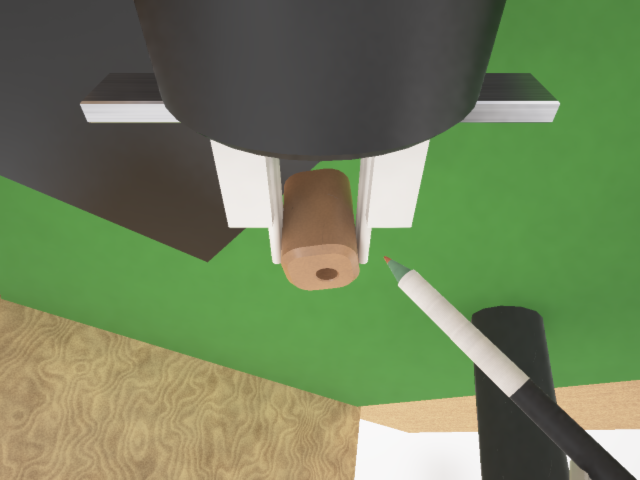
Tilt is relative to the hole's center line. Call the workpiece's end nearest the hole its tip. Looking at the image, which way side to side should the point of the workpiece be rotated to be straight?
Right
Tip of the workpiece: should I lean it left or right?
Right.
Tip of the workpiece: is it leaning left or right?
Left.
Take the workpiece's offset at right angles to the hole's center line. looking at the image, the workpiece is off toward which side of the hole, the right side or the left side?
the right side
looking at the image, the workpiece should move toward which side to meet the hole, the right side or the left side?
the left side
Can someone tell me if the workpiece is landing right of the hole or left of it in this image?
It's landing right of it.
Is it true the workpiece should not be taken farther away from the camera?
No
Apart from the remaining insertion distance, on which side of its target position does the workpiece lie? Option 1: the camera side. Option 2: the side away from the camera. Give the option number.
1
